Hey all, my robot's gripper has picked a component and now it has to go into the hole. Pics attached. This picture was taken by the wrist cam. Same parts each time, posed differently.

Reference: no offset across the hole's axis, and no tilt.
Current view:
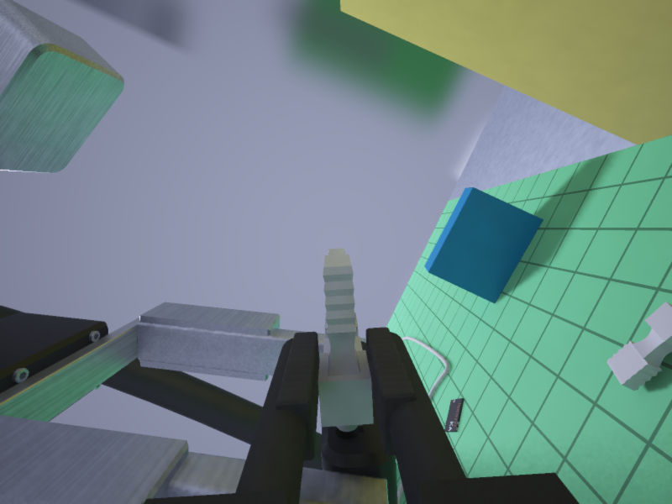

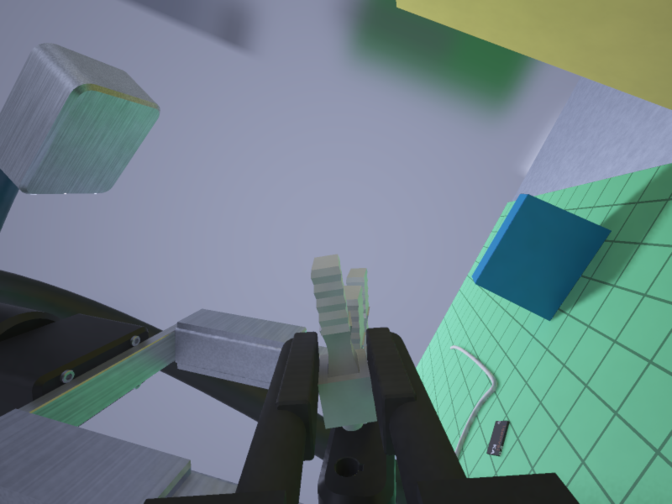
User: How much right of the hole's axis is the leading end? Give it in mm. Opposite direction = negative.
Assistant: 3

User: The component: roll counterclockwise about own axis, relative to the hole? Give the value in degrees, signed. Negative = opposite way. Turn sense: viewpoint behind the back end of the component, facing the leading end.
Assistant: 9.2

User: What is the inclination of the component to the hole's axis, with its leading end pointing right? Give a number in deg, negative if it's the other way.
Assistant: 5.6

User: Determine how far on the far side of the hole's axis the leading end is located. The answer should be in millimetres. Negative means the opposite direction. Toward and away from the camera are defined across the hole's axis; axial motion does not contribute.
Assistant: 4
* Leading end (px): (352, 423)
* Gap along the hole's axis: 11 mm

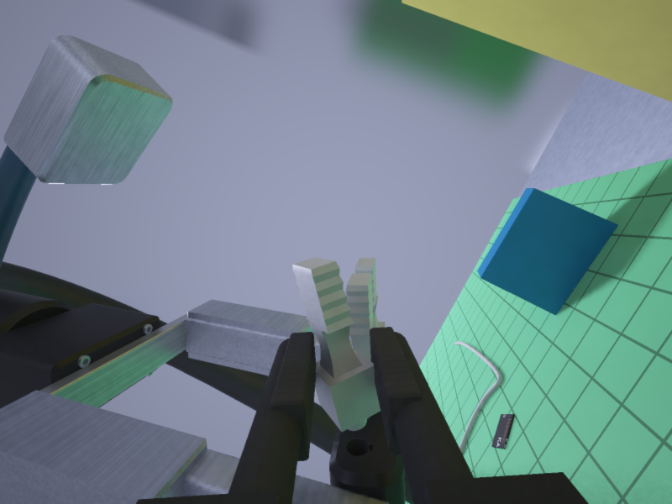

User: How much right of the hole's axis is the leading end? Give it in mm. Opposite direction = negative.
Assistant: 0

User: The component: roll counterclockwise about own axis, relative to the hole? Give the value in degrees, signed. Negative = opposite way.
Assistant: 33.7

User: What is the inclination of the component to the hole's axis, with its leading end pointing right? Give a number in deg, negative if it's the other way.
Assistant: 10.8

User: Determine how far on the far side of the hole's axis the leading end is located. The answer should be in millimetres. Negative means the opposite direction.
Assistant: 0
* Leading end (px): (356, 423)
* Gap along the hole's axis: 8 mm

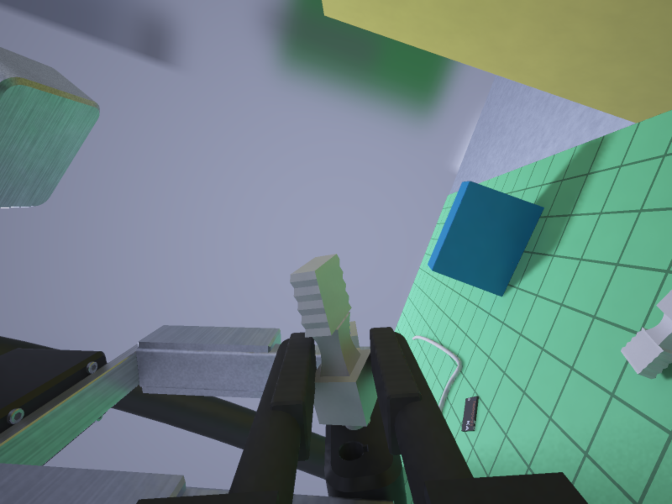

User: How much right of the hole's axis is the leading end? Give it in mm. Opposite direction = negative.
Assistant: 3

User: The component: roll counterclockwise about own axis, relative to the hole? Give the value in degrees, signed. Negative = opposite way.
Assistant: -21.2

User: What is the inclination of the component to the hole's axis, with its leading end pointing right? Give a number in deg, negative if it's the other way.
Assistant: 5.3

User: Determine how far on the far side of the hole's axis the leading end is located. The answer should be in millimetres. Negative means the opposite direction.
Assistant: 5
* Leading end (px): (356, 422)
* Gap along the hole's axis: 5 mm

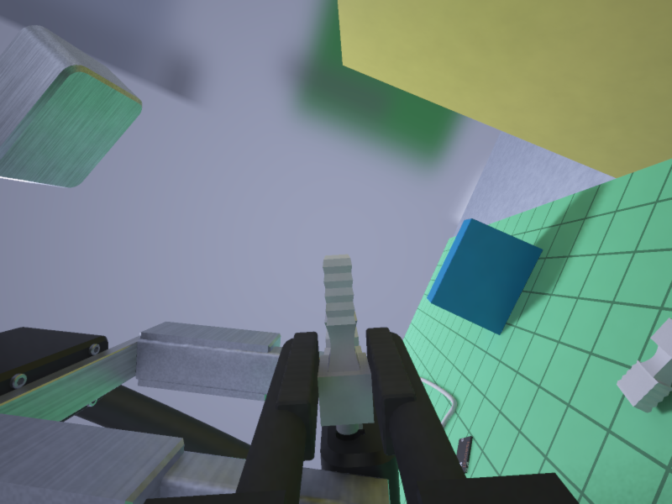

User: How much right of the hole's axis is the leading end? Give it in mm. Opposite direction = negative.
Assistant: 0

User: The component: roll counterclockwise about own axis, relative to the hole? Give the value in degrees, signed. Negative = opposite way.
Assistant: 0.0

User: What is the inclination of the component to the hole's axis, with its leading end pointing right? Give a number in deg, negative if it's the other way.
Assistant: 0.1

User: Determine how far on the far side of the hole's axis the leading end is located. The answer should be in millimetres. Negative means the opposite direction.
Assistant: 0
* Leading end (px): (347, 428)
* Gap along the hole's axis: 1 mm

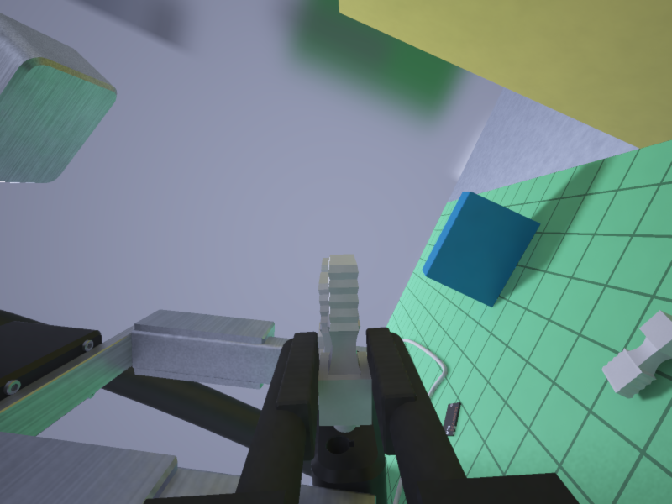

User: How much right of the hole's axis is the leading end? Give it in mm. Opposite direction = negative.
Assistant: 2

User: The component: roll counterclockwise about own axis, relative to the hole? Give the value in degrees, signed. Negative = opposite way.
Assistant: 0.0

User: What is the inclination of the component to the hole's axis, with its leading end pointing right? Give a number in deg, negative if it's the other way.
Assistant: -2.5

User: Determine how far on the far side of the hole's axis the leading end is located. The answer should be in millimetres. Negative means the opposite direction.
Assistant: 0
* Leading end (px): (344, 425)
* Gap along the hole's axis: 6 mm

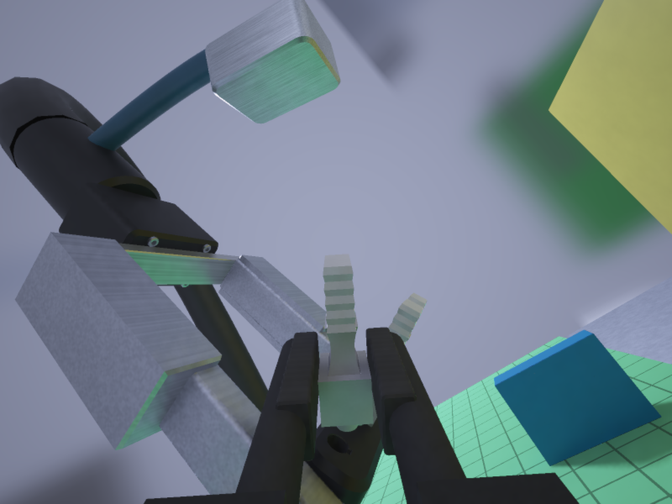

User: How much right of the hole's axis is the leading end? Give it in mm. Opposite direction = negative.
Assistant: 0

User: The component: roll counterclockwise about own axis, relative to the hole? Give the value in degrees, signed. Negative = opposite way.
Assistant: 20.9

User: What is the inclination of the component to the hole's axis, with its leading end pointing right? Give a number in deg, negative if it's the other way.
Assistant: 27.0

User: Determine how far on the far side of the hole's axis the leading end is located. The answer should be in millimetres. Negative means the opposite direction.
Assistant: -2
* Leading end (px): (347, 424)
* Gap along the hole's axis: 8 mm

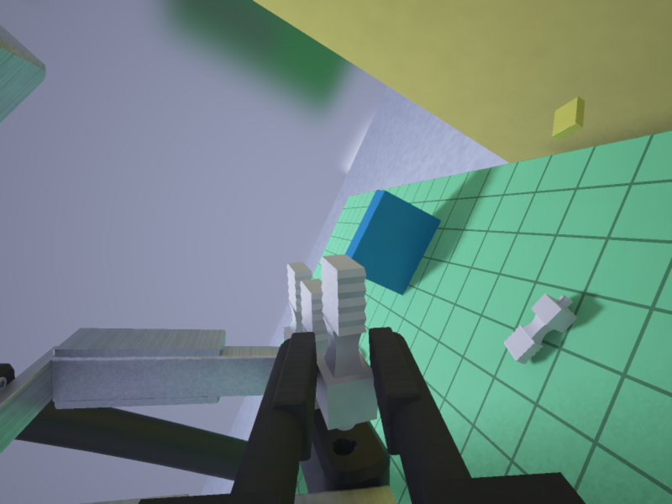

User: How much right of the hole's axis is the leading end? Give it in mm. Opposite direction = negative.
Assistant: 1

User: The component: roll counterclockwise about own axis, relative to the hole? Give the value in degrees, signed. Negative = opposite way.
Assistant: -2.1

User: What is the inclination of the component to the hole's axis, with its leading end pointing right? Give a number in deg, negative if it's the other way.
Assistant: 0.0

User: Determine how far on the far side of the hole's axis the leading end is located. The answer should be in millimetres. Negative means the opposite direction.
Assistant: -3
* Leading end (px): (344, 422)
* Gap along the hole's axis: 11 mm
